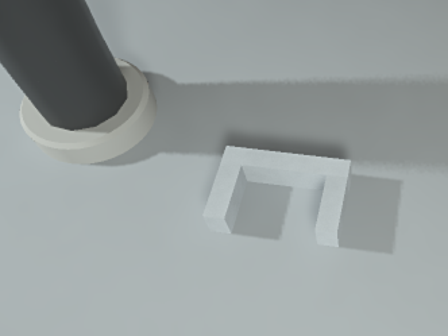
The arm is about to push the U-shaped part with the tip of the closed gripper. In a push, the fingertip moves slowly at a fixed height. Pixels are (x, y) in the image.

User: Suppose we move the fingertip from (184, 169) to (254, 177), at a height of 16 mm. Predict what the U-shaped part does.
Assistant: It slides along with almost no turn.

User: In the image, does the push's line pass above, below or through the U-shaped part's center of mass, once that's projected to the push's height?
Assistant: Through it

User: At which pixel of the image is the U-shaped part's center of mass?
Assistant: (283, 186)
